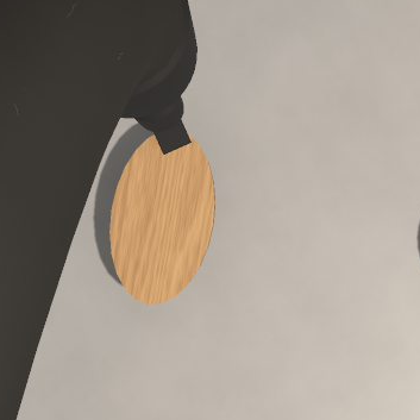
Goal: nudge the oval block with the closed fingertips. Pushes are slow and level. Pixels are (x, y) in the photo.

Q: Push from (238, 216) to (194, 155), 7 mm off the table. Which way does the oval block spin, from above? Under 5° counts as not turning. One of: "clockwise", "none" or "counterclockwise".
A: counterclockwise
